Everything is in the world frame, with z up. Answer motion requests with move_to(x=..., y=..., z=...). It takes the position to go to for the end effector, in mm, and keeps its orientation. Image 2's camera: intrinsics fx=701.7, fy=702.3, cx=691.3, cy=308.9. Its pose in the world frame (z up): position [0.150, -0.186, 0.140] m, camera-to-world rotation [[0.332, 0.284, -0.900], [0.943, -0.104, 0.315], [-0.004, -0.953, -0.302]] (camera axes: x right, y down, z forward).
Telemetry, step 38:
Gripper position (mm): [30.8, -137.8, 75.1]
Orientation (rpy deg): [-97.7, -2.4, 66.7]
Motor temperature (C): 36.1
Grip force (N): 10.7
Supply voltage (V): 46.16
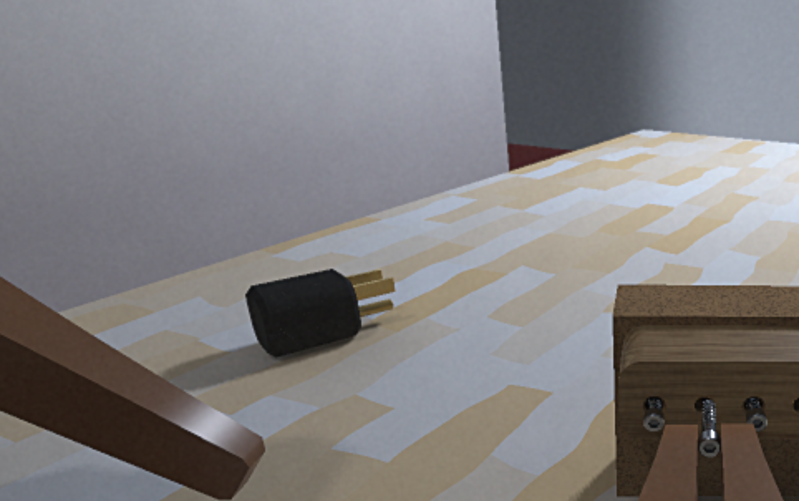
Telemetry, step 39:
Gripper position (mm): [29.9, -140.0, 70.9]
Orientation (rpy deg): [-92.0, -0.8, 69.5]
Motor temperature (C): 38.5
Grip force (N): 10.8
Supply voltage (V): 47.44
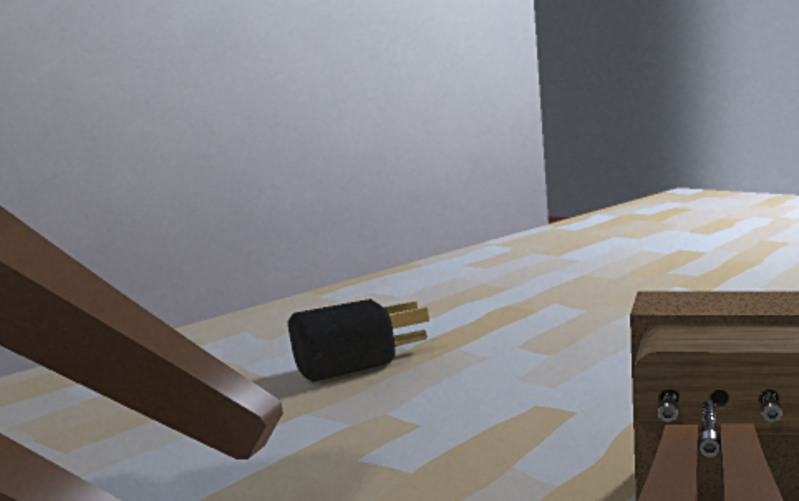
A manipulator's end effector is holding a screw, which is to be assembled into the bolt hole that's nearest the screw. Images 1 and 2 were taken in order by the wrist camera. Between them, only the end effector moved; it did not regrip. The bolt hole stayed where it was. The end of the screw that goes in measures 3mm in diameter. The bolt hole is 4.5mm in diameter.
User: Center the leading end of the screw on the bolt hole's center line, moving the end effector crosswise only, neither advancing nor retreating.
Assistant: move_to(x=30.8, y=-137.6, z=68.9)
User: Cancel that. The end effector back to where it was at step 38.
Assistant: move_to(x=30.8, y=-137.8, z=75.1)
